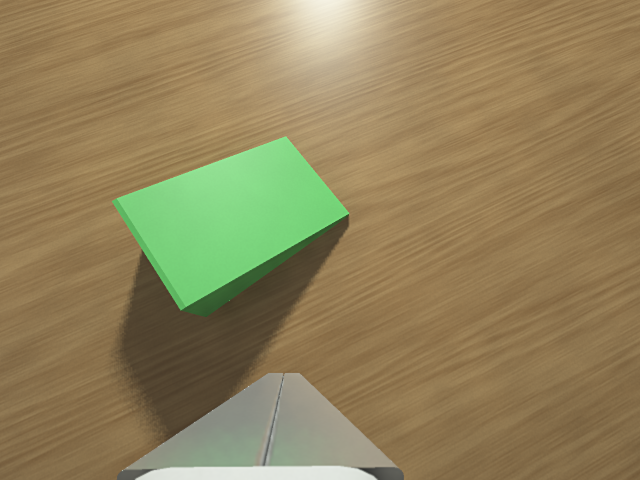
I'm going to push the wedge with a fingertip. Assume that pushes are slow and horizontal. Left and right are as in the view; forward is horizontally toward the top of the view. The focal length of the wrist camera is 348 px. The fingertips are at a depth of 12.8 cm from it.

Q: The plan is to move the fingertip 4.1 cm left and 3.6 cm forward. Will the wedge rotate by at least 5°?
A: Yes
